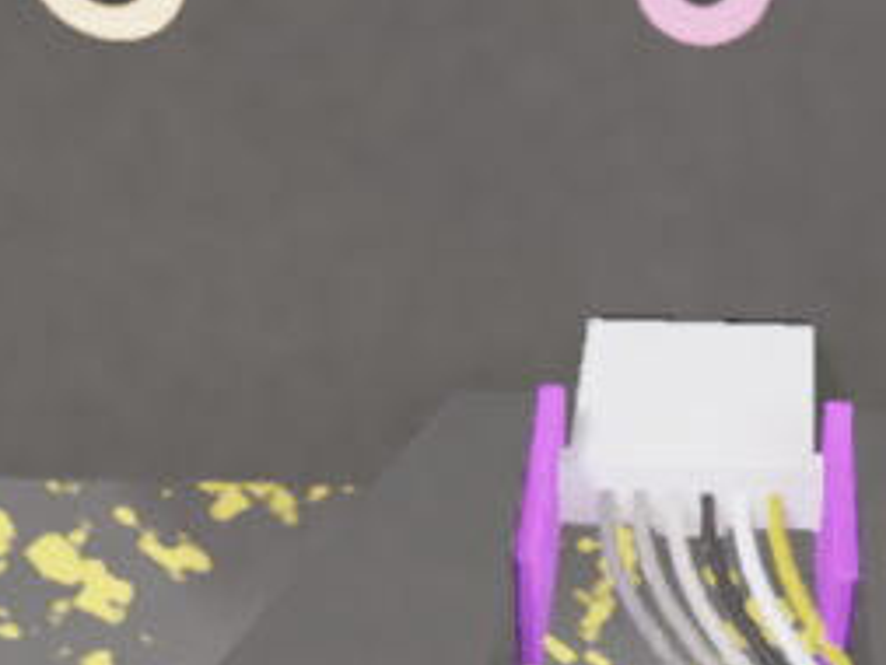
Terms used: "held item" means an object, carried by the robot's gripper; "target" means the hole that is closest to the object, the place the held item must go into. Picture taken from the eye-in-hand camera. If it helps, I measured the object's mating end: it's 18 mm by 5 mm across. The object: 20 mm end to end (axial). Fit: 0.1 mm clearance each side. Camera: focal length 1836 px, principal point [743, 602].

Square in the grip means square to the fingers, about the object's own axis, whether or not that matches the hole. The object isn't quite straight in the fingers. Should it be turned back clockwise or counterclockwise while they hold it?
It should be turned back clockwise, 2 degrees.
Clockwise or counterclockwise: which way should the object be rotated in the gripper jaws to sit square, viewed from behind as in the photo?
Clockwise
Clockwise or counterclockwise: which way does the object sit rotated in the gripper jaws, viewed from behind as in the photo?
Counterclockwise
